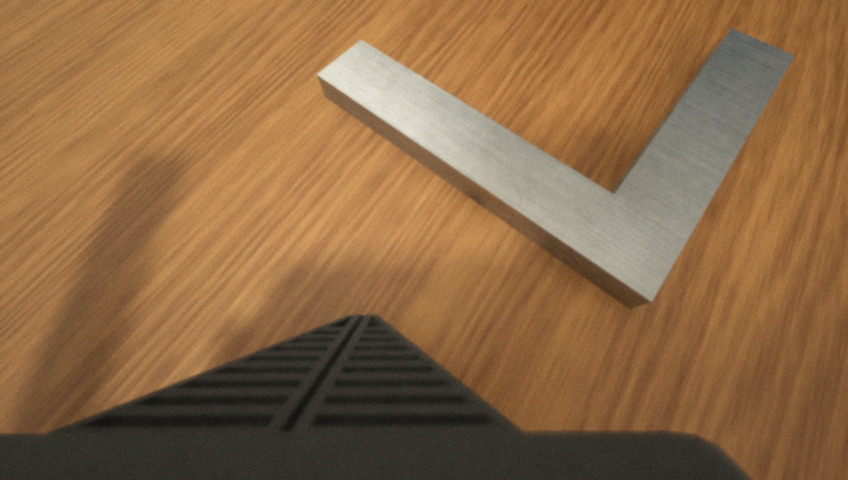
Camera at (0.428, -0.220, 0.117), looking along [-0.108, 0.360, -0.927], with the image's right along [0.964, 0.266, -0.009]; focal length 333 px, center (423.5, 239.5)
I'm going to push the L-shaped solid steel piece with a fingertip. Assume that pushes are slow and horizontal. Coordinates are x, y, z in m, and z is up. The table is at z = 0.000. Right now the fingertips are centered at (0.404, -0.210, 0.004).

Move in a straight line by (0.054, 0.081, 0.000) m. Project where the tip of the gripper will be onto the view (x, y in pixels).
(556, 162)

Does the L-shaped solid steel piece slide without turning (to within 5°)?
Yes

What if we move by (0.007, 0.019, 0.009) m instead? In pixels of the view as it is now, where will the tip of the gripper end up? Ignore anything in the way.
(397, 268)
